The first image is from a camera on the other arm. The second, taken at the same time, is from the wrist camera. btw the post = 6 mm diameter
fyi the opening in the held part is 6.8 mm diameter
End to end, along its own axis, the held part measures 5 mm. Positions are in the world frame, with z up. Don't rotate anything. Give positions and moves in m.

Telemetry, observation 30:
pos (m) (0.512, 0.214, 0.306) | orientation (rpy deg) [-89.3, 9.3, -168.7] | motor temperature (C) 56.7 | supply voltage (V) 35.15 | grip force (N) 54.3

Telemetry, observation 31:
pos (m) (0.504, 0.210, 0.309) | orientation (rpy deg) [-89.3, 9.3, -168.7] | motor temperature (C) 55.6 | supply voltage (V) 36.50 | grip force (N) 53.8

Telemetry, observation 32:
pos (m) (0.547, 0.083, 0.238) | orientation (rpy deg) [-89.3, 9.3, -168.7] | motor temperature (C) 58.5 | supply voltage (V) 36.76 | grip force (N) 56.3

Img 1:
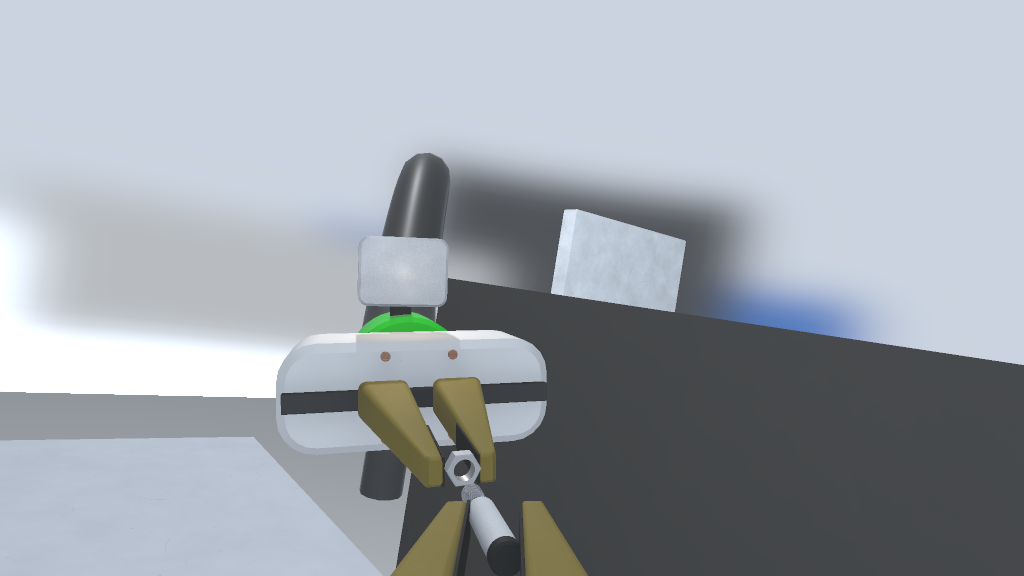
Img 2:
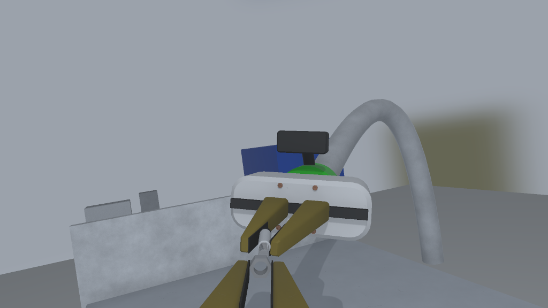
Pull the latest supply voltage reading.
36.76 V

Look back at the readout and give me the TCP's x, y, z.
(0.547, 0.083, 0.238)
